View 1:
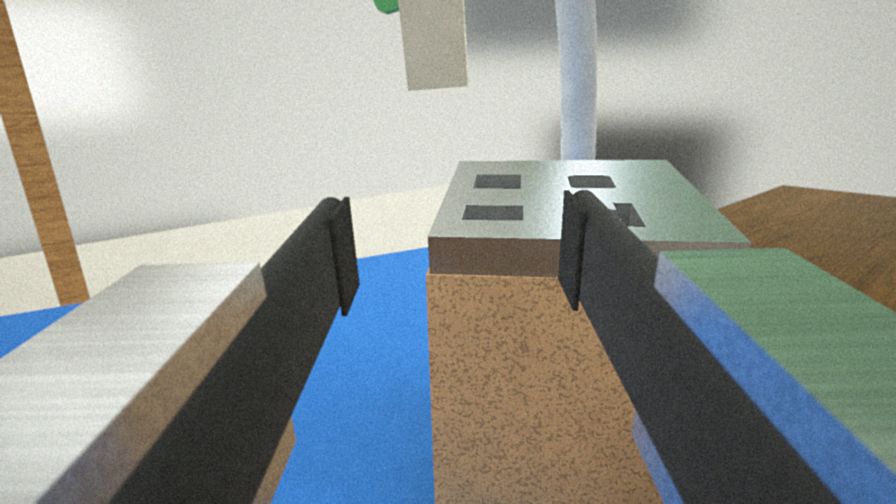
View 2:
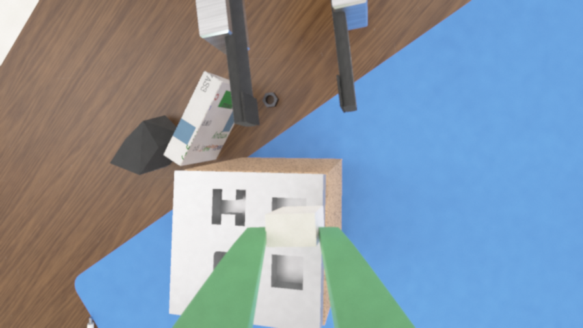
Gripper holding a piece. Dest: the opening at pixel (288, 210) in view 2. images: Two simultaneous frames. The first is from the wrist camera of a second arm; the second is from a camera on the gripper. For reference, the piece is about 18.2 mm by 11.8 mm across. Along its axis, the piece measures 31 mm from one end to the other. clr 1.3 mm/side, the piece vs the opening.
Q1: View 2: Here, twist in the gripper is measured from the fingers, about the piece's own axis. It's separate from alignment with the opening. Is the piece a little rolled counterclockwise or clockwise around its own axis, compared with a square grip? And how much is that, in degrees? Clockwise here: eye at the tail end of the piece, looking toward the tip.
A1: counterclockwise, 3°

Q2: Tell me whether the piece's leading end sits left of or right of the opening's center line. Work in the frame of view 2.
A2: right

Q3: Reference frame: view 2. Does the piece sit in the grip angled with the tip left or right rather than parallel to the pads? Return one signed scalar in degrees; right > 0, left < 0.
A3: 11

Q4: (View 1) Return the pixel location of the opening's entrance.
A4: (493, 212)

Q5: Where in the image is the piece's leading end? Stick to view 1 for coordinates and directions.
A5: (439, 86)

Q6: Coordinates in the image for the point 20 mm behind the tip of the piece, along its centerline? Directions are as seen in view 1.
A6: (433, 15)

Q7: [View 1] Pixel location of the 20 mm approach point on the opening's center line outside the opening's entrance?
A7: (493, 156)

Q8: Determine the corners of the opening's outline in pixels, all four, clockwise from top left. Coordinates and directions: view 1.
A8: (466, 205), (523, 205), (523, 220), (461, 219)

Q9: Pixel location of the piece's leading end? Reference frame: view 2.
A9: (303, 219)

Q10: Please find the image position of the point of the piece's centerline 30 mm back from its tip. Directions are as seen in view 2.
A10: (291, 229)

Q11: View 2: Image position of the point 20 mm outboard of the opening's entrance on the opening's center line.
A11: (279, 213)

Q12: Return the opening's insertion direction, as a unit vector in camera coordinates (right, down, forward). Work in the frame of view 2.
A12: [0.22, 0.04, 0.97]

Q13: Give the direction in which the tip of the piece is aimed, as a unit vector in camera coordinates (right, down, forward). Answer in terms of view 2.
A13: [0.19, 0.04, 0.98]

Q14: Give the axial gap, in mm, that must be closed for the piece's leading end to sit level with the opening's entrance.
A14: 42.4 mm

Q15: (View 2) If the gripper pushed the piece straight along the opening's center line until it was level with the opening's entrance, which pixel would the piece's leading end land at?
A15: (317, 210)

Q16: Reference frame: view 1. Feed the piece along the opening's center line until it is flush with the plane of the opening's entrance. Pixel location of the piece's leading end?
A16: (445, 212)

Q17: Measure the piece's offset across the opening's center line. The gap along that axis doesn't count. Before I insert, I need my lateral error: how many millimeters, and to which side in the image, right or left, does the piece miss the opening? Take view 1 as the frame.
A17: 17.0 mm, left

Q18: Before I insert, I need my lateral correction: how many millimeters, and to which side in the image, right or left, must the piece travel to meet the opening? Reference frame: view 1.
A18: 17.0 mm, right
